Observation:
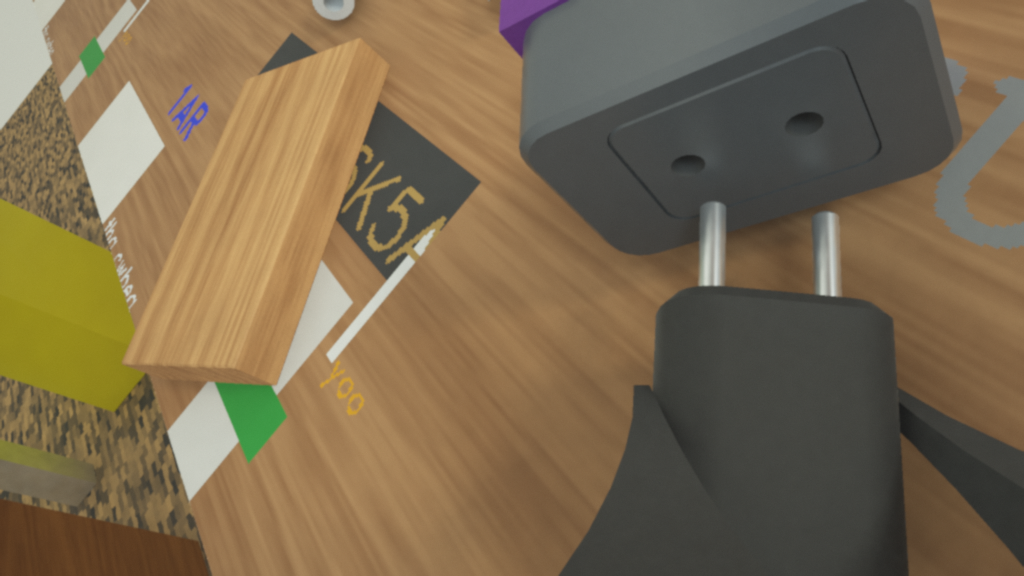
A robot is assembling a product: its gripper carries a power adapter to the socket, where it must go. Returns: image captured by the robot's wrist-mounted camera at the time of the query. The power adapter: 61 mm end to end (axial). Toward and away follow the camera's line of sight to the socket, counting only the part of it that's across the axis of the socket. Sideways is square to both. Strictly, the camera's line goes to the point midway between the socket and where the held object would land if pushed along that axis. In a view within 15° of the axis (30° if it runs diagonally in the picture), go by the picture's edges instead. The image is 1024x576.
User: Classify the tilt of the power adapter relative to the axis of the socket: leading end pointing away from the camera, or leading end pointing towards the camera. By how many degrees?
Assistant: towards, 9°
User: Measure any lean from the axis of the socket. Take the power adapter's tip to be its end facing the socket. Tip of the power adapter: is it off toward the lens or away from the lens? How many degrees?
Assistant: Toward the lens, 9°
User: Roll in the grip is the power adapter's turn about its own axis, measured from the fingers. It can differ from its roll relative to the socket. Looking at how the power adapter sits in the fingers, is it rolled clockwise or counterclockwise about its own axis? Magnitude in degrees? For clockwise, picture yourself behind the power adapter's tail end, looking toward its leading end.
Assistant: counterclockwise, 1°
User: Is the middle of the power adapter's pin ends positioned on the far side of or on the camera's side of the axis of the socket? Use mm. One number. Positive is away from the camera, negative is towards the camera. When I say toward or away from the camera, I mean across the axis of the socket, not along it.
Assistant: 13.6
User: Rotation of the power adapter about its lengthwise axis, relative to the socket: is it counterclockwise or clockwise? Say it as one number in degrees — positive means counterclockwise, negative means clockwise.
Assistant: -35
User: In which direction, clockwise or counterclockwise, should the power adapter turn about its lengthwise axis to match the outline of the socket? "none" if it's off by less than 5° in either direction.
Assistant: counterclockwise
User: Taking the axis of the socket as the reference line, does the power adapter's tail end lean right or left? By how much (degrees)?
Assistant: left, 7°
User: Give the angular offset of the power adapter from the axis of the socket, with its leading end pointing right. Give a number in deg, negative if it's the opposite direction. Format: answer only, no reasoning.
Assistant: 7
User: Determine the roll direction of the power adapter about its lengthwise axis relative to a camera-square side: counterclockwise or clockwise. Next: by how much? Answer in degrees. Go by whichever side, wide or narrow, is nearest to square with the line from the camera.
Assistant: clockwise, 17°
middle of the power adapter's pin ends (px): (768, 210)
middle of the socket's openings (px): (743, 145)
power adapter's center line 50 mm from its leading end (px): (770, 512)
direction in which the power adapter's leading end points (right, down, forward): [0.10, -0.94, 0.32]
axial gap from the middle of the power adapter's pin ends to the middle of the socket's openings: 3.9 mm
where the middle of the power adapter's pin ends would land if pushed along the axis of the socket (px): (765, 191)
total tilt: 11°
